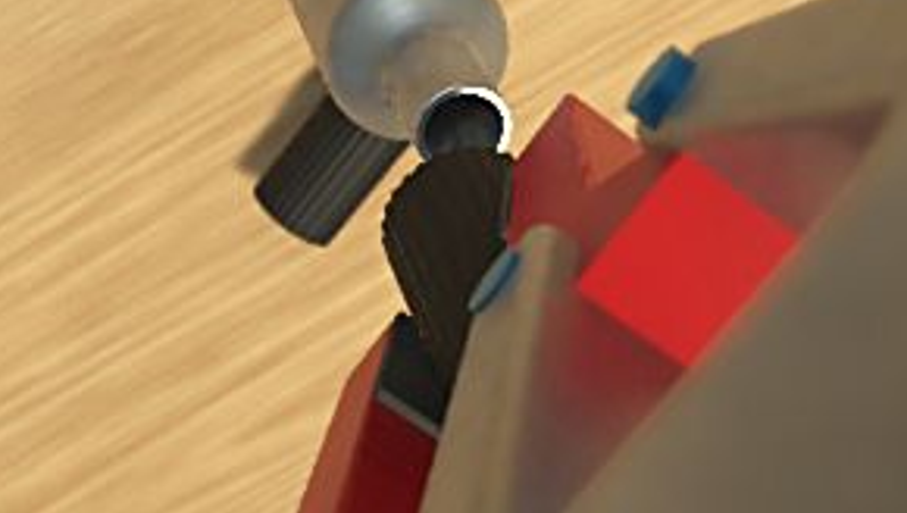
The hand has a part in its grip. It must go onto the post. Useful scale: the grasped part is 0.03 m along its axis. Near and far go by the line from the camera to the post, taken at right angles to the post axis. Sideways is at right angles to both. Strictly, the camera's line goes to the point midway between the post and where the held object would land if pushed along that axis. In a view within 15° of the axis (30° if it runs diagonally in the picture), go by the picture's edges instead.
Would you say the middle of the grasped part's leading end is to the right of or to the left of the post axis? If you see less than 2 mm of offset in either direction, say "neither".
Left

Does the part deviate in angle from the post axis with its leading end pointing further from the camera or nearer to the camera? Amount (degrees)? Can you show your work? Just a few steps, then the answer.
If it were straight, the part would be seen about 34° from end-on
It's seen about 35° from end-on
Its rear end leans 35 - 34 = 1° further from the camera, so its leading end points nearer to the camera
=> Nearer, 1°
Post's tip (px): (464, 131)
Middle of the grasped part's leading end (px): (464, 220)
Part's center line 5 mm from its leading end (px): (477, 247)
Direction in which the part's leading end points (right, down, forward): [-0.32, -0.54, 0.78]
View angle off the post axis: 31°
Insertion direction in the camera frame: [-0.32, -0.52, 0.79]
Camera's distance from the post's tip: 14.7 cm
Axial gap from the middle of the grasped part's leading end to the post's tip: 11.5 mm
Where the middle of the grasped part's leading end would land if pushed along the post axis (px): (435, 167)
